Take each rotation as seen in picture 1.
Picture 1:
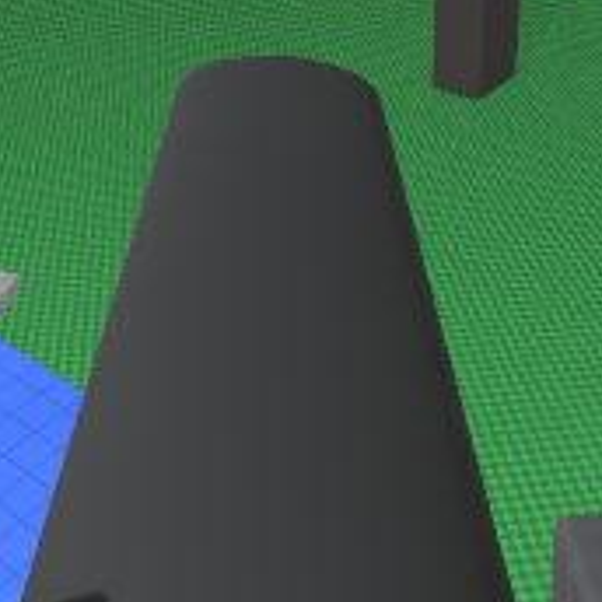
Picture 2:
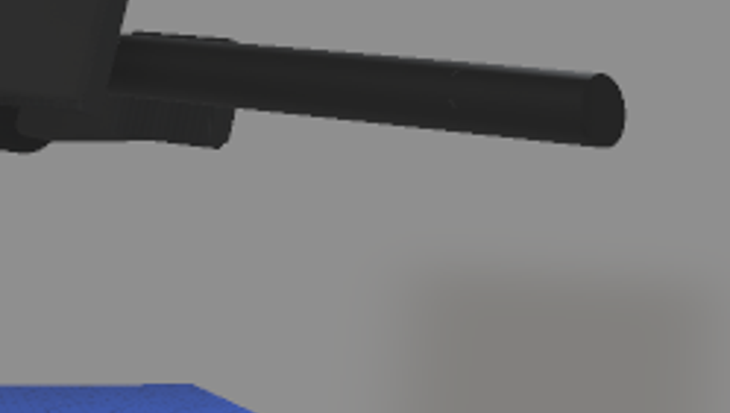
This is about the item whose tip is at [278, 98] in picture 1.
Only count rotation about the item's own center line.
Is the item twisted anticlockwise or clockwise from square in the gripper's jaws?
Clockwise
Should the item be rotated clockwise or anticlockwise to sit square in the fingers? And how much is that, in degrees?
Anticlockwise, 4°
